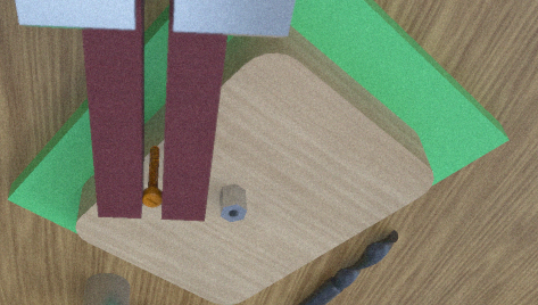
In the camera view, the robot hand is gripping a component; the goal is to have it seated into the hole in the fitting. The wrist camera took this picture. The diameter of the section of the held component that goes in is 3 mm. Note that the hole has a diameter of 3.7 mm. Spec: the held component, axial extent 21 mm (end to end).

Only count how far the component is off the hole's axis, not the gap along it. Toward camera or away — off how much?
32 mm toward the camera.

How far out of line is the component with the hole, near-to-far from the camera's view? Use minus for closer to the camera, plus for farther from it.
-32 mm

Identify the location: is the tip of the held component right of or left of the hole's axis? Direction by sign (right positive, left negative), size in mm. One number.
-25

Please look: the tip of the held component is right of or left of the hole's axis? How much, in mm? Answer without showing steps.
Left, 25 mm

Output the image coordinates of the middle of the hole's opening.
(233, 213)

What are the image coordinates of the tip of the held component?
(155, 149)

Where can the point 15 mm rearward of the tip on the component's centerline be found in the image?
(153, 184)

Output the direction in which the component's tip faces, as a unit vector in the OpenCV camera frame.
[0.02, -0.75, 0.66]

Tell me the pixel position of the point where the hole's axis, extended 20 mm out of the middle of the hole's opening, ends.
(236, 260)

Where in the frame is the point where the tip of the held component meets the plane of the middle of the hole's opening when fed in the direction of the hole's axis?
(155, 144)
